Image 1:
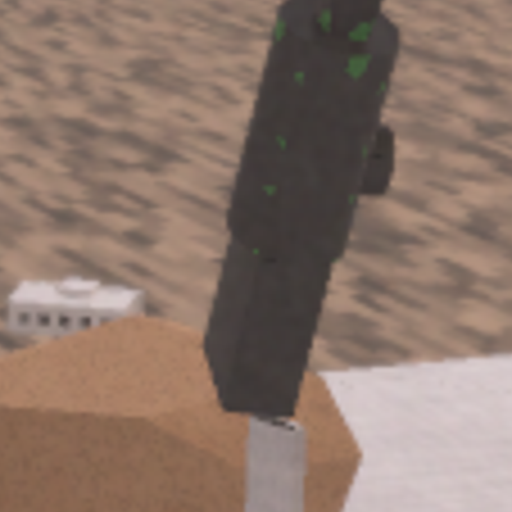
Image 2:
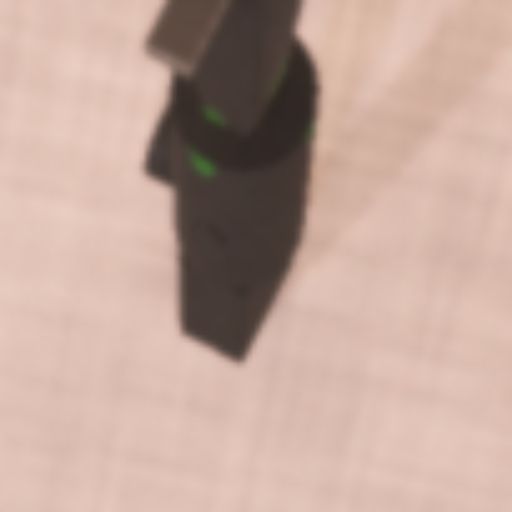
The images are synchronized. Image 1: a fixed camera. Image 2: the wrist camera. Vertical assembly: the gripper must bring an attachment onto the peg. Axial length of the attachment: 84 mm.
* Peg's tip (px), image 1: (277, 418)
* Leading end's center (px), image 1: (246, 382)
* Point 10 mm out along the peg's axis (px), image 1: (281, 313)
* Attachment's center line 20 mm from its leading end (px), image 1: (293, 200)
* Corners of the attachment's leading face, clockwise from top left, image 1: (200, 345), (270, 352), (293, 420), (221, 413)
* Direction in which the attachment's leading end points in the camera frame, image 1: [-0.21, 0.93, 0.32]
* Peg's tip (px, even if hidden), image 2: (231, 254)
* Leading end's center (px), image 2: (236, 297)
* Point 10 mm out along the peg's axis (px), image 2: (229, 246)
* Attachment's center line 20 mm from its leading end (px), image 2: (240, 204)
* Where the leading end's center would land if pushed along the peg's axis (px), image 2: (237, 298)
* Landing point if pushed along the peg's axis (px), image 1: (245, 409)
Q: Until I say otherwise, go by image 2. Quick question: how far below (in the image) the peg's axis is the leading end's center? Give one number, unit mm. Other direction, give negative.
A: 4.1
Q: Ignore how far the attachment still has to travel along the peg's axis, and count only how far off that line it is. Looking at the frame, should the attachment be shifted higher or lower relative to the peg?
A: Higher
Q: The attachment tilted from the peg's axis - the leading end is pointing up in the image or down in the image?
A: Down
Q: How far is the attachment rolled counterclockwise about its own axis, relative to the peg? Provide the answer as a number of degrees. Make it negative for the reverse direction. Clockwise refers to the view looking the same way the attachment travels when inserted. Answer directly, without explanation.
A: -32
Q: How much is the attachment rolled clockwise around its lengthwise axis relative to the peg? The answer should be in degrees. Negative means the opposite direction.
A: 32
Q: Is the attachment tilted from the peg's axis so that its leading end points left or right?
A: Left
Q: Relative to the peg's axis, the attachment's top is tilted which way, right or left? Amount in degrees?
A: 2° right
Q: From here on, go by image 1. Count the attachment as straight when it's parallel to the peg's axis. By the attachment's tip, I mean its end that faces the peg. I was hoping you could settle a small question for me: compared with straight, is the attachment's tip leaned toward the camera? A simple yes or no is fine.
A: No
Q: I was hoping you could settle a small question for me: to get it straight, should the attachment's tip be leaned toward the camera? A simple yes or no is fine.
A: Yes
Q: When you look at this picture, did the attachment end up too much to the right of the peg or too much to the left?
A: left
